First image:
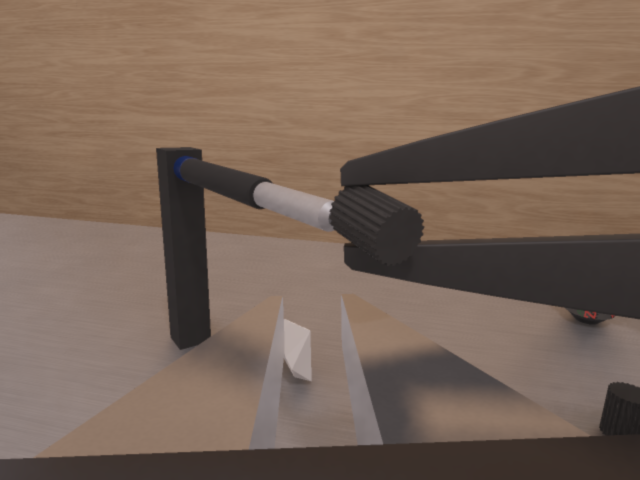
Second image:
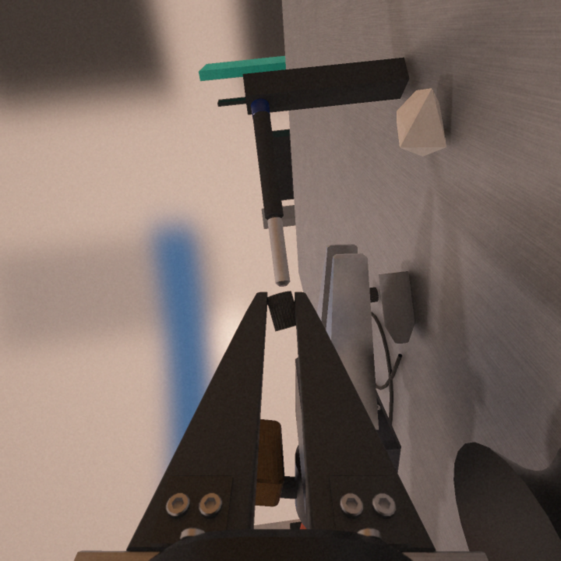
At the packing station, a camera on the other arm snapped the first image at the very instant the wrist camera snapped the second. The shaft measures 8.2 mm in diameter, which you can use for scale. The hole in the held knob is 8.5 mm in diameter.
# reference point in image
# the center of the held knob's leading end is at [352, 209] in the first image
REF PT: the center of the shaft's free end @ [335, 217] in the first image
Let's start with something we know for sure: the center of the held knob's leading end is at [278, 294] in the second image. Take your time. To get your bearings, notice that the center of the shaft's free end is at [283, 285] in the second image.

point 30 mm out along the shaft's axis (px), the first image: [422, 246]
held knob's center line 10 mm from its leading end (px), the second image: [283, 312]
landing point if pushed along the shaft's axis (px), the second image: [277, 285]
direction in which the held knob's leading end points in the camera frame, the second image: [-0.27, -0.95, 0.16]

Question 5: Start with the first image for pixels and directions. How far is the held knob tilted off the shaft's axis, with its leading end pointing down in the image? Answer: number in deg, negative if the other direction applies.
-9

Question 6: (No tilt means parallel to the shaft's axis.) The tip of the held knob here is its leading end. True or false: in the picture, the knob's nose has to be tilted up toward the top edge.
False
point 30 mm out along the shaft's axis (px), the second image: [290, 341]
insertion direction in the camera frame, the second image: [-0.12, -0.97, 0.23]

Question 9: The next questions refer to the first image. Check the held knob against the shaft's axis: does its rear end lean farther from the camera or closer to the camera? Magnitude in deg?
0°

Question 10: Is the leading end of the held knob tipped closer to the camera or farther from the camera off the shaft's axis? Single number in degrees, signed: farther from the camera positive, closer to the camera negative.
0
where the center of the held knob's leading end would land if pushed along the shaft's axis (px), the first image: [340, 205]
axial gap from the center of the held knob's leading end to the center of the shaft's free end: 4.9 mm
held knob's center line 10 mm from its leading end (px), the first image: [377, 223]

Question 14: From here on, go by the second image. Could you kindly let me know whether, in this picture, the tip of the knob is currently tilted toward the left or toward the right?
The tip is tilted toward the left.

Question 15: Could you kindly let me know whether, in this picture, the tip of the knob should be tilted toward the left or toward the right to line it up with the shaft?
The tip should be tilted toward the right.
